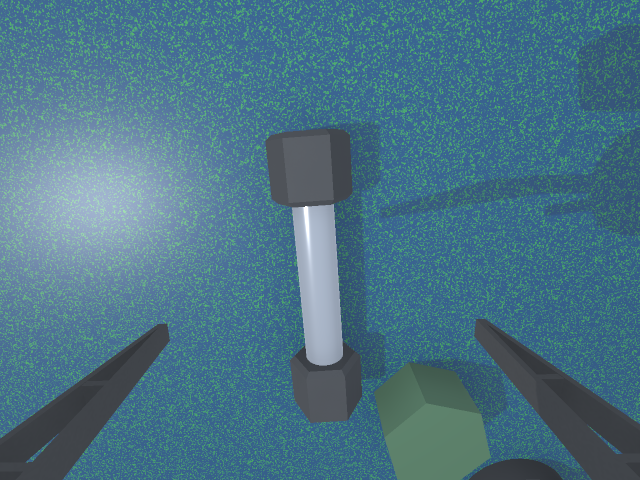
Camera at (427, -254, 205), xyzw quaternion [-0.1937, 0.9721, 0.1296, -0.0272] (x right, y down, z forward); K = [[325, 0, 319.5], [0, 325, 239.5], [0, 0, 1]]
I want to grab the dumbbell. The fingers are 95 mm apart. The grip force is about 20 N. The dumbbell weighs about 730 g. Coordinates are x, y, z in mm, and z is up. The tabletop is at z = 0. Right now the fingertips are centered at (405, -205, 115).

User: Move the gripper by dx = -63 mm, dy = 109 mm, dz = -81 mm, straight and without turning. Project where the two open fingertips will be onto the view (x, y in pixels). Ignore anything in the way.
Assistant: (272, 436) and (418, 434)

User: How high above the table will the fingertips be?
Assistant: 34 mm

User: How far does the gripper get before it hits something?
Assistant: About 139 mm
